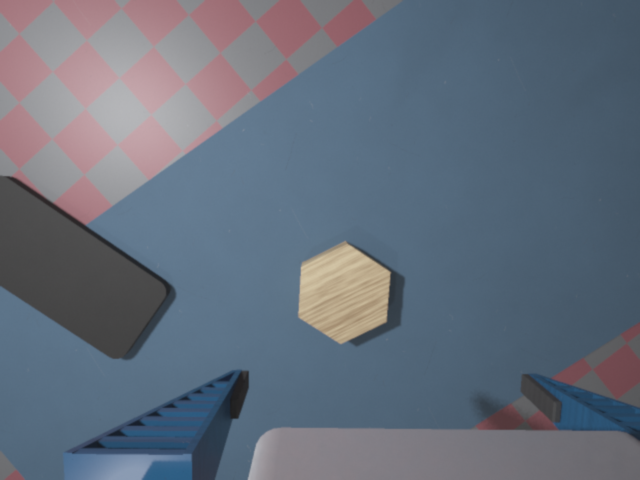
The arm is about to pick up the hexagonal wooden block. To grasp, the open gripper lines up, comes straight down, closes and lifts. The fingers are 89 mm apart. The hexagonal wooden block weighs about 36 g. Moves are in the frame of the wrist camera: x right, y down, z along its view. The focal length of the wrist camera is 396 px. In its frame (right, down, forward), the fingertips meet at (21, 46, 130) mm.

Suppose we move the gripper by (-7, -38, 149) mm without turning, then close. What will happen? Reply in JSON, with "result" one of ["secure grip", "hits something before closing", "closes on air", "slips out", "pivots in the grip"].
{"result": "slips out"}

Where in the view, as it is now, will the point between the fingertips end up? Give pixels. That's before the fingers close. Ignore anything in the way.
(340, 250)
